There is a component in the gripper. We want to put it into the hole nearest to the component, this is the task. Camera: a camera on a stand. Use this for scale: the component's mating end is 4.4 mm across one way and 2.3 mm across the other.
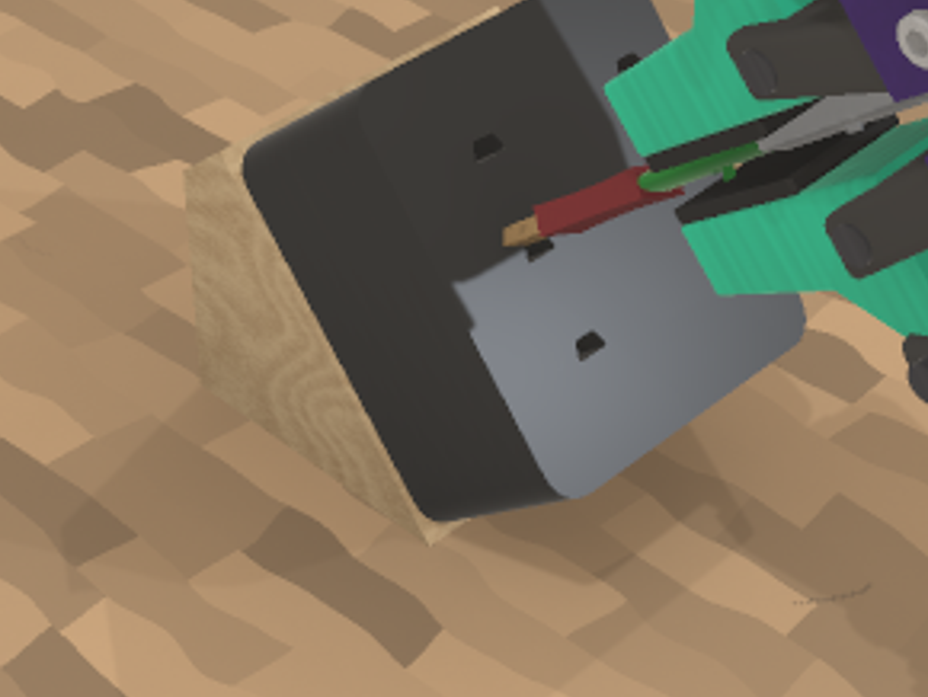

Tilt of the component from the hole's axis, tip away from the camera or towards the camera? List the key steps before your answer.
If it were straight, the component would be seen about 37° from end-on
It's seen about 41° from end-on
Its rear end leans 41 - 37 = 4° away from the camera, so its tip points towards the camera
=> towards

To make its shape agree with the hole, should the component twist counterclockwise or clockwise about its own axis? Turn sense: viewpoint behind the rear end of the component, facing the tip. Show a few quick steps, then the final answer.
Across its tip, its midline runs from [513, 226] to [517, 245]
Matched to the hole, that would run from [510, 227] to [519, 244]
So it's rolled about 19° clockwise
=> counterclockwise

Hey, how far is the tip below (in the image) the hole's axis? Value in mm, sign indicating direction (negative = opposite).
-2.1

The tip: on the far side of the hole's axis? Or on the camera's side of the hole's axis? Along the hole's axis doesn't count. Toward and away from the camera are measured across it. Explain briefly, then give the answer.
Tip at [515, 236], hole at [538, 246]
Gap along the axis ≈ 0.3 mm
Pushed straight in, it lands at [514, 236]
Its miss has a component of 19.2 px towards the camera
Scale that way ≈ 6.73 px/mm
Offset = 19.2 / 6.73 = 2.9 mm
=> camera's side

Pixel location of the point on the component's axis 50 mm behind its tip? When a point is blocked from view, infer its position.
[825, 116]

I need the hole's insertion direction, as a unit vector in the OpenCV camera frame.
[-0.51, 0.17, 0.84]

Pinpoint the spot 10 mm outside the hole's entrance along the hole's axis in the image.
[588, 228]

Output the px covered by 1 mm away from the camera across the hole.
6.7

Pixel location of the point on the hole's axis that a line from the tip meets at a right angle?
[539, 245]

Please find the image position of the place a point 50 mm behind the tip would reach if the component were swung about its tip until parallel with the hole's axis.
[804, 128]

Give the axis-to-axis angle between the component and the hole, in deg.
4 degrees
